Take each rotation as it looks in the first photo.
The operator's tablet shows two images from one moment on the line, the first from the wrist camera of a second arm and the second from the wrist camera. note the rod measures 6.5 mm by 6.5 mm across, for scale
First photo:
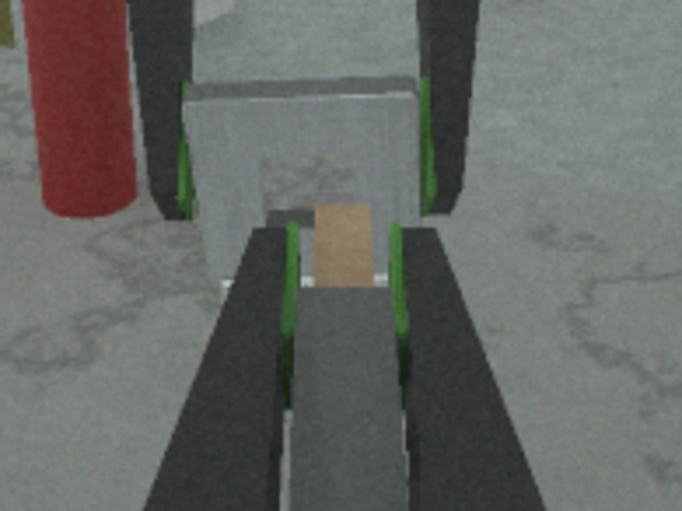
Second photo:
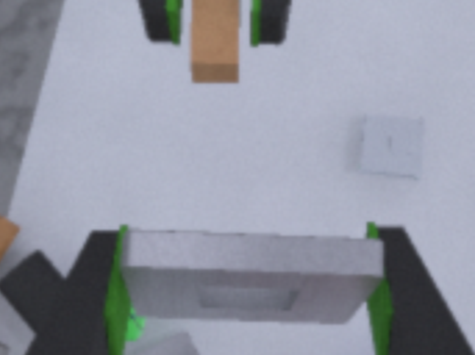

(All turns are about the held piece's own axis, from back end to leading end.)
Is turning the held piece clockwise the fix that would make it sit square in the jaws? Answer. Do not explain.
Yes
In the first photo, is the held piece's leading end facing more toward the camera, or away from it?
Toward
